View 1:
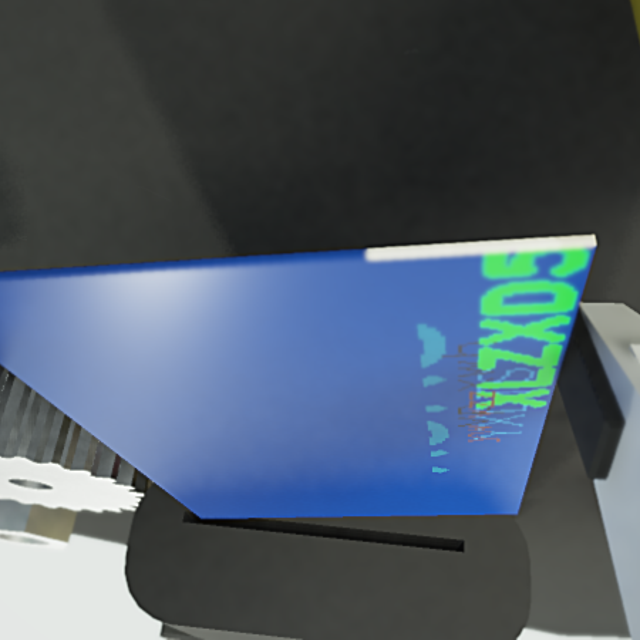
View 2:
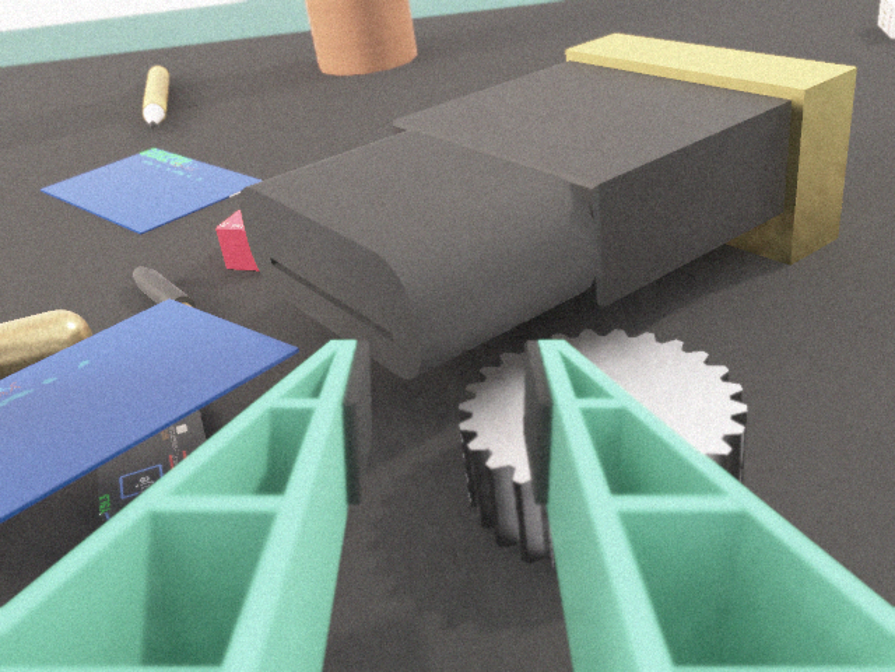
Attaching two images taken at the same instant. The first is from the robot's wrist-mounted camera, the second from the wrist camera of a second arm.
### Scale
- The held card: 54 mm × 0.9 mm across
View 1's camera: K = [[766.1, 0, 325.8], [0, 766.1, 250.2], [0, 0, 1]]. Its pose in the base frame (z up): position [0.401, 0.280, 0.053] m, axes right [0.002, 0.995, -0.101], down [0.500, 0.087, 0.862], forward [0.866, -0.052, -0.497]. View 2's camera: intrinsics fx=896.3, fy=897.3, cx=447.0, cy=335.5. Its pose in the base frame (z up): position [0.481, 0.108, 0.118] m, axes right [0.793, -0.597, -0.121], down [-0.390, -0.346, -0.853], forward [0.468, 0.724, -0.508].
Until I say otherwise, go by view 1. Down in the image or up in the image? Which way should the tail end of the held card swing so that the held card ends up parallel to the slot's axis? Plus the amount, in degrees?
Down, 1°

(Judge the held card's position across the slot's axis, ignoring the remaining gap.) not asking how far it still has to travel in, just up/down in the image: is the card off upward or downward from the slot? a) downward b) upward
a

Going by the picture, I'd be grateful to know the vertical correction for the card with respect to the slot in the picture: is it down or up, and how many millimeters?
Up, 1.0 mm

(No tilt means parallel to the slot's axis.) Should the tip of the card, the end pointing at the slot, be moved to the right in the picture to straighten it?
No

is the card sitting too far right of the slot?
yes

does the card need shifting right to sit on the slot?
no

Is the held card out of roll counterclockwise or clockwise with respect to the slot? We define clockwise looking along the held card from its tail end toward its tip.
Counterclockwise

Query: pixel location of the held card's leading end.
[355, 513]

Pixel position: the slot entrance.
[322, 531]

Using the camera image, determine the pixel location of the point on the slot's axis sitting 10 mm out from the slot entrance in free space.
[322, 521]

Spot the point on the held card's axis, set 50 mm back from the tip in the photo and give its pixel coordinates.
[306, 417]

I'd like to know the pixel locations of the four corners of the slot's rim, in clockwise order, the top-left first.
[185, 510], [463, 540], [463, 552], [183, 522]

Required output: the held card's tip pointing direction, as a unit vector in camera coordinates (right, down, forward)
[0.15, 0.51, 0.85]

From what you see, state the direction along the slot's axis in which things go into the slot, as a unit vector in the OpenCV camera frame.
[0.00, 0.50, 0.87]

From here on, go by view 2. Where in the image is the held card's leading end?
[229, 322]

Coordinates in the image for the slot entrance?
[326, 295]

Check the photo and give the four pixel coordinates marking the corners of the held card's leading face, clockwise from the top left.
[172, 299], [295, 345], [296, 349], [174, 302]

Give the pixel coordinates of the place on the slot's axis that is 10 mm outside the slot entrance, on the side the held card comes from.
[287, 312]

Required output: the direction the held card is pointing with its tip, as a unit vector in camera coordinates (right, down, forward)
[0.70, -0.44, 0.56]

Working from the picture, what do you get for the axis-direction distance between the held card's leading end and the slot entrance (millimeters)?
21.7 mm

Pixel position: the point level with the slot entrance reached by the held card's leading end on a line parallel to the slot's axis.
[313, 286]

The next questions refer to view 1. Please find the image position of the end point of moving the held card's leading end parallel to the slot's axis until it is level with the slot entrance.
[351, 536]
